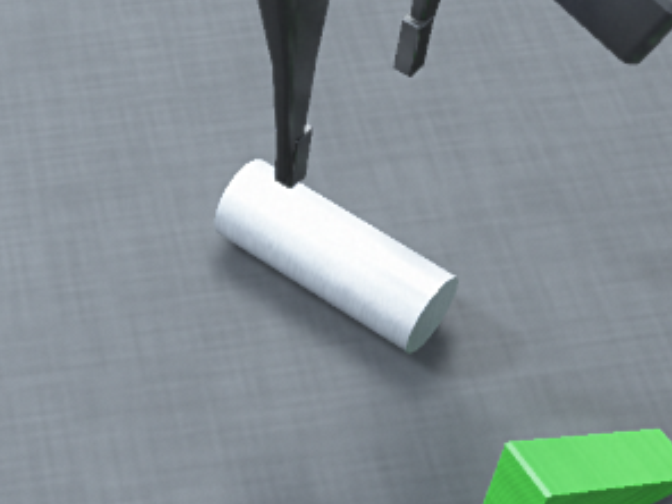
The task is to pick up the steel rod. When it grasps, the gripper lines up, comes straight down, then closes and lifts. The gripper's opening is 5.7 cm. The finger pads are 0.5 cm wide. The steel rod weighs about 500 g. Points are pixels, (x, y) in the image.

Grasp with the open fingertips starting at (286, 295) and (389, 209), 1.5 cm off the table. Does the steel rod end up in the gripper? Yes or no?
Yes
